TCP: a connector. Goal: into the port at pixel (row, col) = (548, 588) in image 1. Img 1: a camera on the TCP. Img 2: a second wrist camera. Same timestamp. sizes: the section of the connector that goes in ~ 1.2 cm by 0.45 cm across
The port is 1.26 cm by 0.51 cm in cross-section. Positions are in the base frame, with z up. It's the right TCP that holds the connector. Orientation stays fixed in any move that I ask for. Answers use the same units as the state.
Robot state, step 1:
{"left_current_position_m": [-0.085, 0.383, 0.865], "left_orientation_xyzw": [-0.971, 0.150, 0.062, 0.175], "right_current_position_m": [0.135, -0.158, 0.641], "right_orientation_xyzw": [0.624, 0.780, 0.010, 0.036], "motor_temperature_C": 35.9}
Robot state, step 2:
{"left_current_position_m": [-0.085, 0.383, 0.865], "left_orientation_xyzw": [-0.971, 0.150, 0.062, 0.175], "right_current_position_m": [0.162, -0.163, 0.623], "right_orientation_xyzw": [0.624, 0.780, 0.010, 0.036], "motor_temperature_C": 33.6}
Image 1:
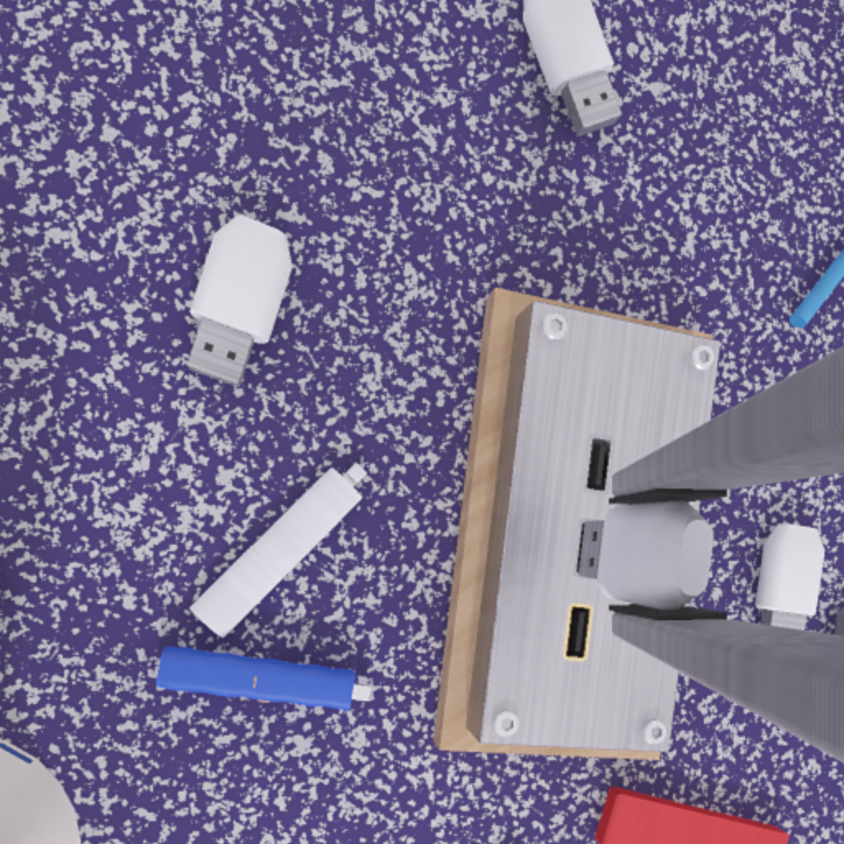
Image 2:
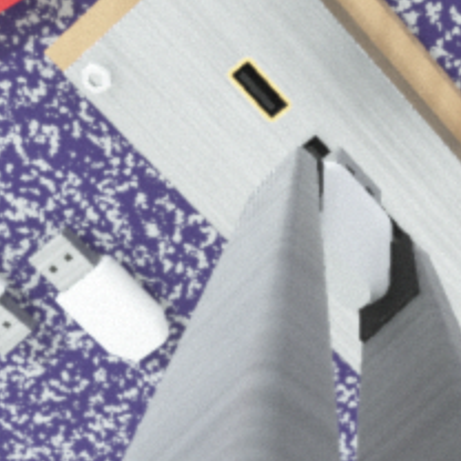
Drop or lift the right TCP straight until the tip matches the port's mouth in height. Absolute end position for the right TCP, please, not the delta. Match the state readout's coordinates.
[0.162, -0.163, 0.602]
